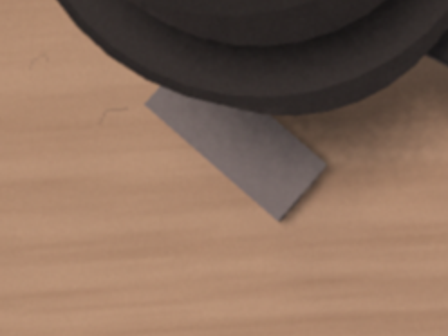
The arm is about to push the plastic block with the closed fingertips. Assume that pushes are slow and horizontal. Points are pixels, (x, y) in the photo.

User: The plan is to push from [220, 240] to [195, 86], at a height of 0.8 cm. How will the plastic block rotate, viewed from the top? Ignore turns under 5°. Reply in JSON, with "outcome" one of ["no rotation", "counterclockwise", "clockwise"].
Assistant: {"outcome": "clockwise"}
